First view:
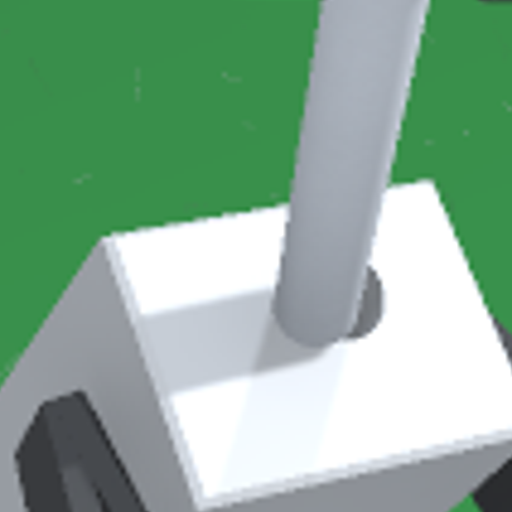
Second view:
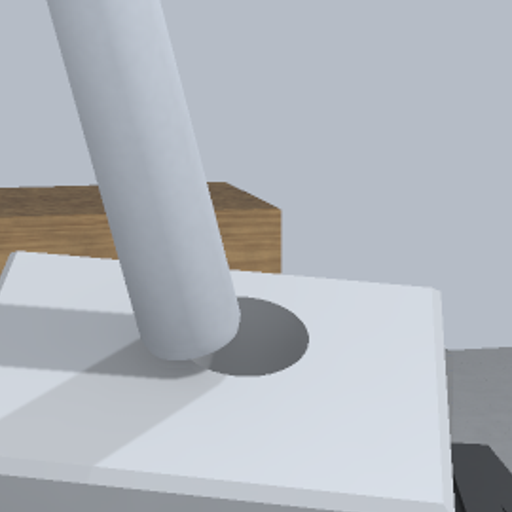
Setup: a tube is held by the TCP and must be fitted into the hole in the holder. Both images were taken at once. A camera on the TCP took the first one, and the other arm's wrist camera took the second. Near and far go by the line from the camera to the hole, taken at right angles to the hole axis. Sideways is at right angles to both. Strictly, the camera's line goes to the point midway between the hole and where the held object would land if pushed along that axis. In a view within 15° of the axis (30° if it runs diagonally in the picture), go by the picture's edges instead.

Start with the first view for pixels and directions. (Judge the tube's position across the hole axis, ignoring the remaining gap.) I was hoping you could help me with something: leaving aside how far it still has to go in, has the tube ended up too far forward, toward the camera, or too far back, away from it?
forward

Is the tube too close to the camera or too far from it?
Too close

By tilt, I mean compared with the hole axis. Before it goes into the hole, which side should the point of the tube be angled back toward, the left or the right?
It should be angled back toward the left.

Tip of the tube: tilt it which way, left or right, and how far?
13° to the left
